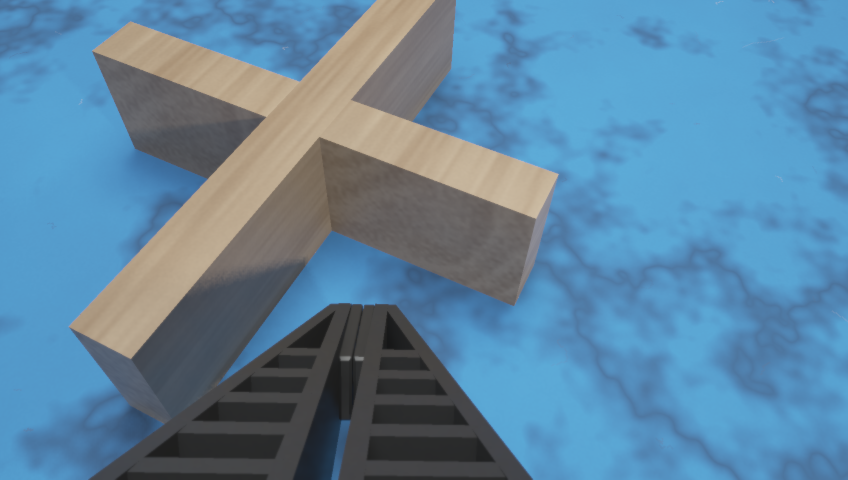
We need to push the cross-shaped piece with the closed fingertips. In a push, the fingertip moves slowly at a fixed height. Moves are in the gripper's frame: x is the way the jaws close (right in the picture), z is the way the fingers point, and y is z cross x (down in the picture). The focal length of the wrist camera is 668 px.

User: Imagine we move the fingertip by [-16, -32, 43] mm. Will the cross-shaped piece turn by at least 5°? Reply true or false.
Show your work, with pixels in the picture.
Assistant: The push goes from [363, 331] to [314, 150].
In the picture, it goes mostly up.
The center of mass is at [316, 159].
The push's line passes through the center of mass.
Pushing up, through the center of mass, slides it with almost no turn.
Answer: false

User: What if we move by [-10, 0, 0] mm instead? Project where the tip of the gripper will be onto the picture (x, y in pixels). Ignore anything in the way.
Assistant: [319, 330]

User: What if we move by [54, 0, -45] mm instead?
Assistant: [699, 459]

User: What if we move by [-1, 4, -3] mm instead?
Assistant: [356, 356]

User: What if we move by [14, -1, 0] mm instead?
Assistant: [429, 326]

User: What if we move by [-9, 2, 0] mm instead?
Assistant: [324, 340]
